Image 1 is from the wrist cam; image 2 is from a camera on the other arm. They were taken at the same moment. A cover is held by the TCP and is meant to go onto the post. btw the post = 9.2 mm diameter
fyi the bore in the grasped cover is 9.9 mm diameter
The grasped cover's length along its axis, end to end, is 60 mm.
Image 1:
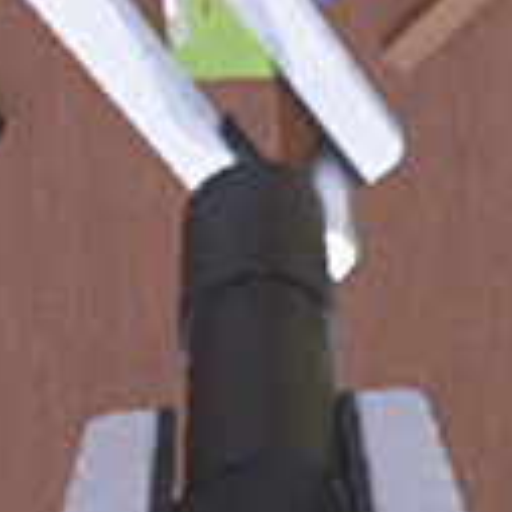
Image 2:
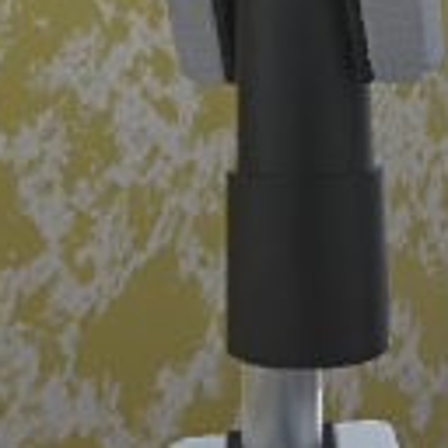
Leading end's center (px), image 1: x=254, y=219
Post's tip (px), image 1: x=321, y=258
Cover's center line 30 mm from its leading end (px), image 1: x=262, y=436
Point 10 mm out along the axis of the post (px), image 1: x=328, y=322
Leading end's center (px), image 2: x=308, y=347
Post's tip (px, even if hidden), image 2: x=280, y=325
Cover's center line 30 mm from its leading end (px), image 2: x=303, y=63
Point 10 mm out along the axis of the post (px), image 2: x=279, y=235
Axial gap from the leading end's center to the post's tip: 0.01 cm
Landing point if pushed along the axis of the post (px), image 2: x=308, y=348
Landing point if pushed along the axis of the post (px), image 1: x=254, y=218
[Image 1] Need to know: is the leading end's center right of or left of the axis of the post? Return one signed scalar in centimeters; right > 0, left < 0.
-0.80
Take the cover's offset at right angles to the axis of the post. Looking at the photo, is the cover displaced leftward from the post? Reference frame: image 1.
Yes
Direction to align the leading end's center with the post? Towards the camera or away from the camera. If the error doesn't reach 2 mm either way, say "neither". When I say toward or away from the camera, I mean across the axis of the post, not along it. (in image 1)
Away
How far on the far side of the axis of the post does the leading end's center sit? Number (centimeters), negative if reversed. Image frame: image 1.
-0.71
